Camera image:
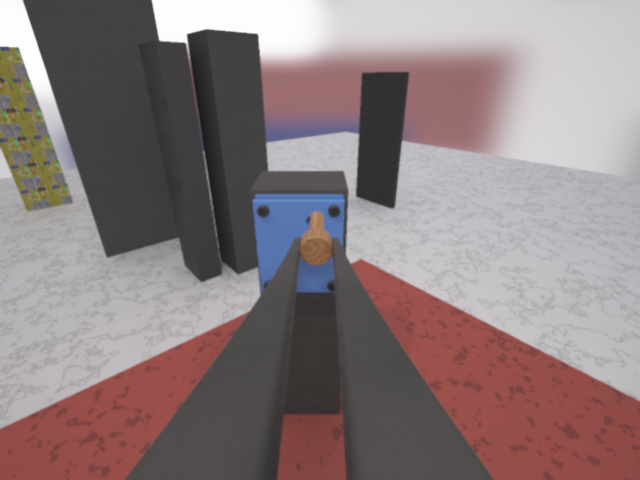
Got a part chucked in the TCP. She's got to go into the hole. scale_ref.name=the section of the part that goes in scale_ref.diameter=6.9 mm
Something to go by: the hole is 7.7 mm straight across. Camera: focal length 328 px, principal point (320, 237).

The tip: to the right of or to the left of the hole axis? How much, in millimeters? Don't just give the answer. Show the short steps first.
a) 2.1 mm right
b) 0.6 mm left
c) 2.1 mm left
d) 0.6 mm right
Tip at (317, 217), hole at (313, 221)
Gap along the axis ≈ 11.8 mm
Pushed straight in, it lands at (317, 209)
Its miss has a component of 3.8 px to the right
Scale that way ≈ 1.82 px/mm
Offset = 3.8 / 1.82 = 2.1 mm
=> a
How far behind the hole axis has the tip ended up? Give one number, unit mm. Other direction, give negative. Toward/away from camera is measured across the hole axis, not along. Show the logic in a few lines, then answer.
Tip at (317, 217), hole at (313, 221)
Gap along the axis ≈ 11.8 mm
Pushed straight in, it lands at (317, 209)
Its miss has a component of 12.2 px toward the viewer
Scale that way ≈ 1.69 px/mm
Offset = 12.2 / 1.69 = 7.2 mm
=> -7.2
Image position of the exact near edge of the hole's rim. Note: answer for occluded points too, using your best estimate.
(313, 215)
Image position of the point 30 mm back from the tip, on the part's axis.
(316, 244)
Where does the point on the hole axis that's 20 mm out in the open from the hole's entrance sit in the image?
(312, 237)
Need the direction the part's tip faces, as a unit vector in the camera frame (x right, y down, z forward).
[0.00, -0.44, 0.90]
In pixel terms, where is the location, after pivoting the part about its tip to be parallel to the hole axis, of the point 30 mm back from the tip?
(316, 244)
